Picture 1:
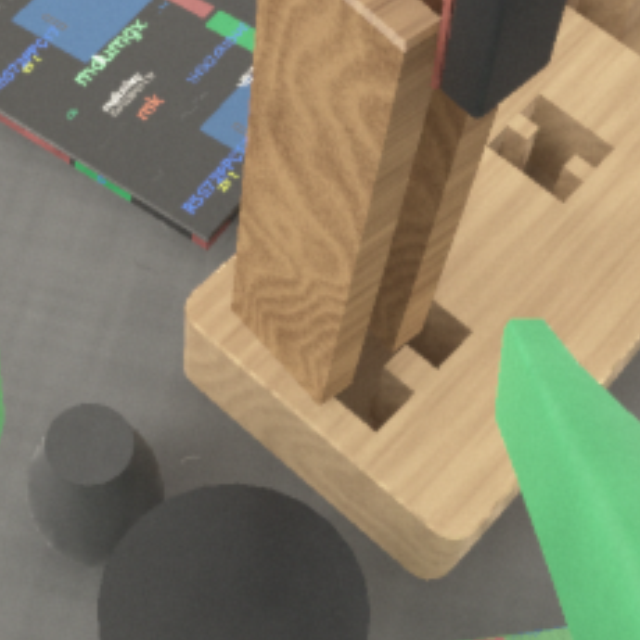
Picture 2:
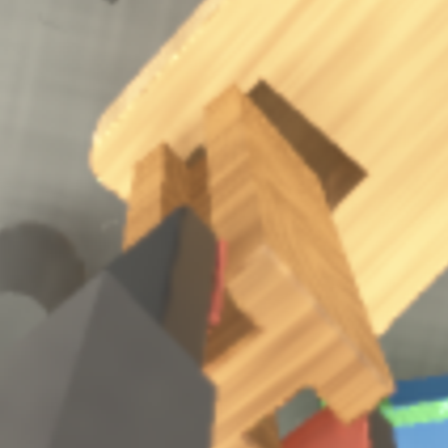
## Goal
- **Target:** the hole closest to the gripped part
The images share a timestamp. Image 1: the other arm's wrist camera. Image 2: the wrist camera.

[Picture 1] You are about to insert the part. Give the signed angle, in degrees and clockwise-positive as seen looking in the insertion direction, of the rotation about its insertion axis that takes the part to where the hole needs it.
-8°
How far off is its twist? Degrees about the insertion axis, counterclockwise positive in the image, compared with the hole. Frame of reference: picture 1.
-8
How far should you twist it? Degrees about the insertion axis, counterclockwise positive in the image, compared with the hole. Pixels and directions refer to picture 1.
+8
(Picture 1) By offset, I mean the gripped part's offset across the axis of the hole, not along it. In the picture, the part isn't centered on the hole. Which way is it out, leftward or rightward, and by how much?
Leftward, 9.1 mm
